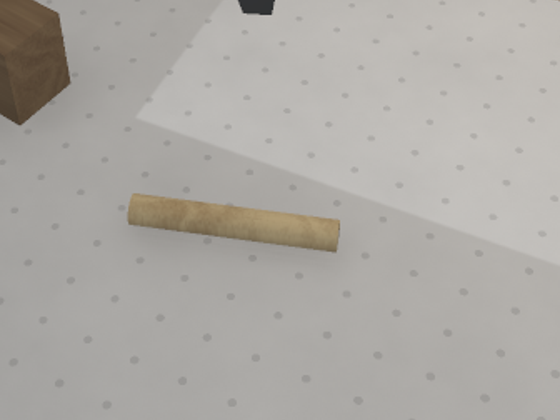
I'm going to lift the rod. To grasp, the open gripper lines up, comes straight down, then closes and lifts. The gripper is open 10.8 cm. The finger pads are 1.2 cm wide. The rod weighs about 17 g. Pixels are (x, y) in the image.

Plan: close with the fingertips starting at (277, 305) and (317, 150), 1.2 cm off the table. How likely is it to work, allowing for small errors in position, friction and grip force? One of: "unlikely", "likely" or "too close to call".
too close to call
